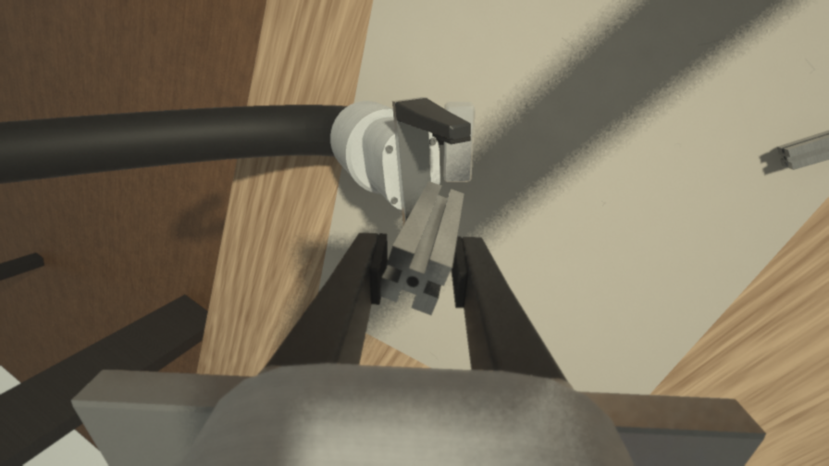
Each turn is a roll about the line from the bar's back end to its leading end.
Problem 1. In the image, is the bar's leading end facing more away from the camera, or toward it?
Away
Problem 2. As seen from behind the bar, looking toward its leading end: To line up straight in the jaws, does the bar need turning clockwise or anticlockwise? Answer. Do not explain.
Anticlockwise
